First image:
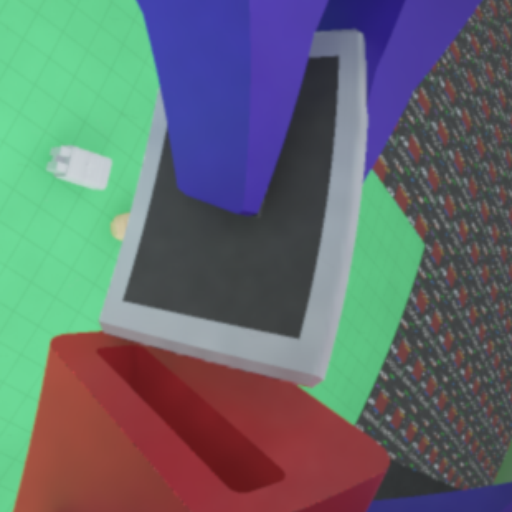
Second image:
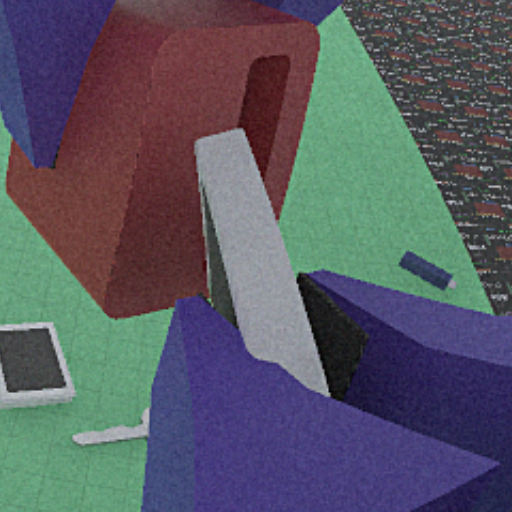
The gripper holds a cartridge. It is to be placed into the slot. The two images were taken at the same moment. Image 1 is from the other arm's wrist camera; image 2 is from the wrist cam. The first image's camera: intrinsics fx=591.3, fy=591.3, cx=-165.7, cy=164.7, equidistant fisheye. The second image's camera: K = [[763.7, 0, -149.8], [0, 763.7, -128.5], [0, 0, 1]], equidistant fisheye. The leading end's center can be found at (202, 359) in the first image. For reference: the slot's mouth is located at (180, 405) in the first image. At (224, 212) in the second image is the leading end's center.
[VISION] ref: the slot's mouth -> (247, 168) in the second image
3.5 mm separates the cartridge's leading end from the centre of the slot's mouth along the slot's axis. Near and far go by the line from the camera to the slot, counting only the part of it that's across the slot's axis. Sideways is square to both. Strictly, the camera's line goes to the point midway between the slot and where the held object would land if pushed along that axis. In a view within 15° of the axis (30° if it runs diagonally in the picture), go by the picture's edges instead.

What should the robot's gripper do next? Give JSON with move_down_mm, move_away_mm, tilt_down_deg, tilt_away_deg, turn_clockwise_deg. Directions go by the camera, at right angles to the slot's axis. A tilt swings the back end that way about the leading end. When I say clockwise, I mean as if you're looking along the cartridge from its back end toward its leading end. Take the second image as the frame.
{"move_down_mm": -7.3, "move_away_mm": 2.5, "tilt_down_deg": -25, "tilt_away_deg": 8, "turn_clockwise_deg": 24}
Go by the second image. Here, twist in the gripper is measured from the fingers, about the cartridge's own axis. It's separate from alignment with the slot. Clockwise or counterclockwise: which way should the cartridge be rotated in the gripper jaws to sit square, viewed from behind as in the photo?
Clockwise
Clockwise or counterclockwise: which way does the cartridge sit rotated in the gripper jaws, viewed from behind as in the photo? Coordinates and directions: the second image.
Counterclockwise
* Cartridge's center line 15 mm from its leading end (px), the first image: (231, 254)
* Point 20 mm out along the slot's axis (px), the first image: (216, 255)
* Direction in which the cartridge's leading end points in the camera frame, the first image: [-0.35, 0.92, -0.16]
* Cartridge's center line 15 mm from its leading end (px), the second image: (245, 289)
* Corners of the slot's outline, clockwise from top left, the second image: (251, 57), (292, 53), (240, 263), (199, 274)
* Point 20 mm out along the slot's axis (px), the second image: (334, 226)
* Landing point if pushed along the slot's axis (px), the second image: (211, 202)
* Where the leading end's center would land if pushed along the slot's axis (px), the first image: (196, 382)
